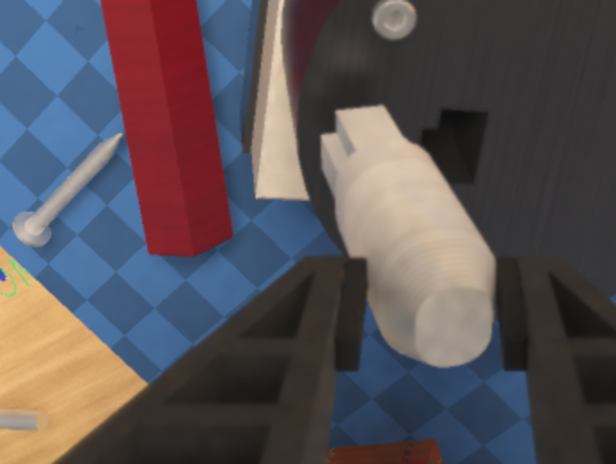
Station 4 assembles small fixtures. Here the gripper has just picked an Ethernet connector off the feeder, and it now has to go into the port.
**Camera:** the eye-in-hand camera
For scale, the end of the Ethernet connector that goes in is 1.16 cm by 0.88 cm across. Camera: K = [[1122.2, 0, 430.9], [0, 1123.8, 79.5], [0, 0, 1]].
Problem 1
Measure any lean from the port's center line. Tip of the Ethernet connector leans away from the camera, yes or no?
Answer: Yes

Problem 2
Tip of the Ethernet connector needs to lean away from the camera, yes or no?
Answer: No

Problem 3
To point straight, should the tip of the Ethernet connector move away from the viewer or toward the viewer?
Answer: toward

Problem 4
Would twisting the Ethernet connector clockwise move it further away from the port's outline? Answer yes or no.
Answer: No

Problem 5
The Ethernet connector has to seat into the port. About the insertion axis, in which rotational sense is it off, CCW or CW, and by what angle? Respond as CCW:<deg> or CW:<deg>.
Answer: CCW:9

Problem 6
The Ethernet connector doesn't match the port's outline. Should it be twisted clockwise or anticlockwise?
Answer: clockwise

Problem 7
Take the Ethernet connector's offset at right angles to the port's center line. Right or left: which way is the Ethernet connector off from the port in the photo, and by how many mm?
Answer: Left, 13 mm

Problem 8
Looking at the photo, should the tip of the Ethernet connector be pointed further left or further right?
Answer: It should be pointed further right.

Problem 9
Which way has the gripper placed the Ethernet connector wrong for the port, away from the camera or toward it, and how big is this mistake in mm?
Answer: Toward the camera, 9 mm.

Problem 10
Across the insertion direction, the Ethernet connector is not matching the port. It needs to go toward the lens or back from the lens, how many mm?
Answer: Back from the lens, 9 mm.
